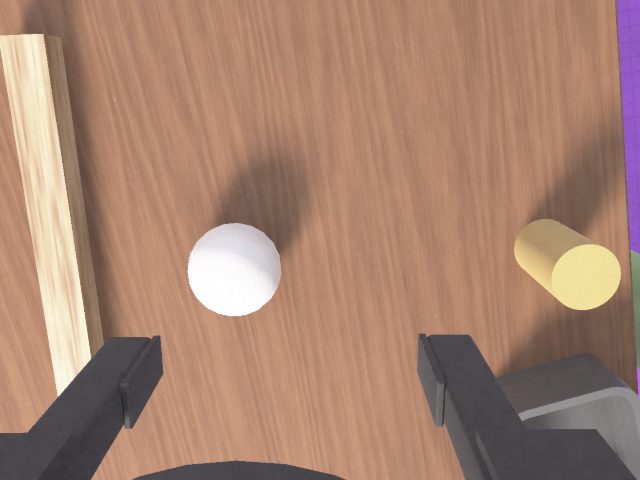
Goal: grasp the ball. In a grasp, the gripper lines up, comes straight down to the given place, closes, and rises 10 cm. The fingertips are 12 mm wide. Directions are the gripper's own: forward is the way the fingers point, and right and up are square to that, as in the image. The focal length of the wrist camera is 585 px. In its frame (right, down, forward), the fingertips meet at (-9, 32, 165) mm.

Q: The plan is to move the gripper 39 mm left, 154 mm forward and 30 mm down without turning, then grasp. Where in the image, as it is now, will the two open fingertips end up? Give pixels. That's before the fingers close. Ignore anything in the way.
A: (169, 282) and (300, 281)

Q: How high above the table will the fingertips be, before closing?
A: 25 mm

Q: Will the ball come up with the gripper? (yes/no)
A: yes

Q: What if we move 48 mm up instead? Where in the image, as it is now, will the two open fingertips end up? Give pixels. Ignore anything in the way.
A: (148, 187) and (423, 184)

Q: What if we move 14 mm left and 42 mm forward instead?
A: (155, 302) and (359, 300)

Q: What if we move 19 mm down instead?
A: (167, 414) and (415, 413)

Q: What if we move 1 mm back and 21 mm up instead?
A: (154, 285) and (420, 283)

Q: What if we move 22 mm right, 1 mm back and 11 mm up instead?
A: (236, 319) and (497, 317)

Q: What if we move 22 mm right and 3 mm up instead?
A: (238, 342) and (495, 340)

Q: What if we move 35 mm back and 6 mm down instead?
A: (123, 447) and (440, 445)

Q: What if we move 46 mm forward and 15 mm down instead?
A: (198, 338) and (396, 336)
